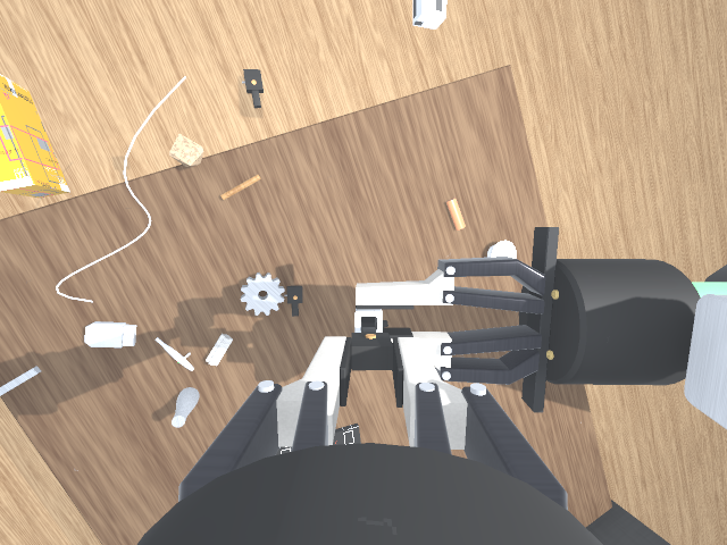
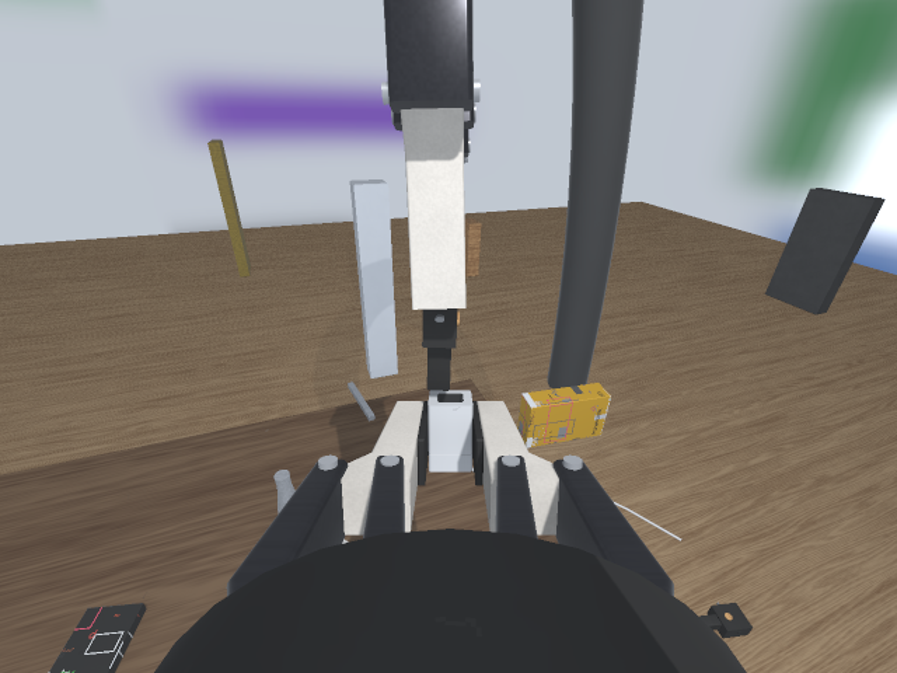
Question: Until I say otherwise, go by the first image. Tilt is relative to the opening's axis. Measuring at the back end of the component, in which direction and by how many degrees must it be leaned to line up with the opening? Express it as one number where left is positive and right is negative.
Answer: +2.0°

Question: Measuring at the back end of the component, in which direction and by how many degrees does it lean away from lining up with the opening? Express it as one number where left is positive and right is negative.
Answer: -2.0°

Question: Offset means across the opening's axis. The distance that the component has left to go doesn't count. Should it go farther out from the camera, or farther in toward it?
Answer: Farther in toward the camera, 4 mm.

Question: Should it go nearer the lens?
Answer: Yes

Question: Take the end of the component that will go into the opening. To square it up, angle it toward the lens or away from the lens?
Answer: Toward the lens

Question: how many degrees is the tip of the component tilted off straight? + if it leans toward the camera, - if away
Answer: -1.7°
